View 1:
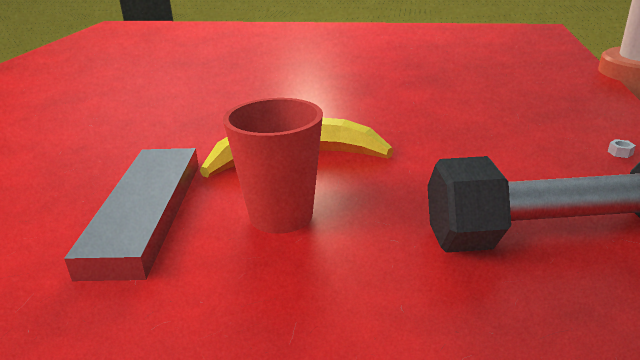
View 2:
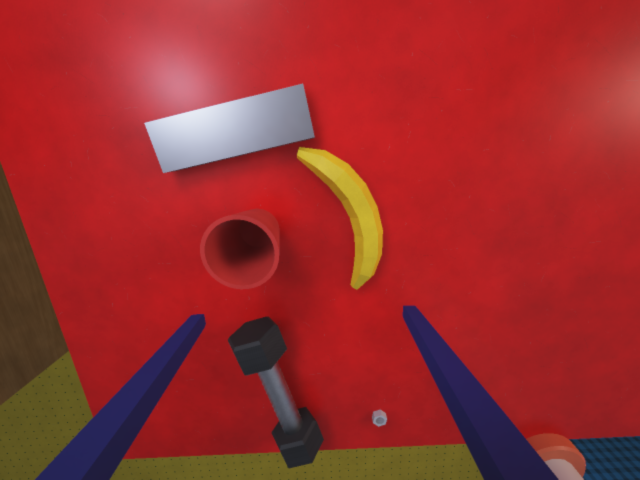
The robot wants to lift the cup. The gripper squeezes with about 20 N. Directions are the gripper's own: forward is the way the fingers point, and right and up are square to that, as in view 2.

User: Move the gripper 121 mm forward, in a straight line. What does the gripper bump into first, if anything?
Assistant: Nothing
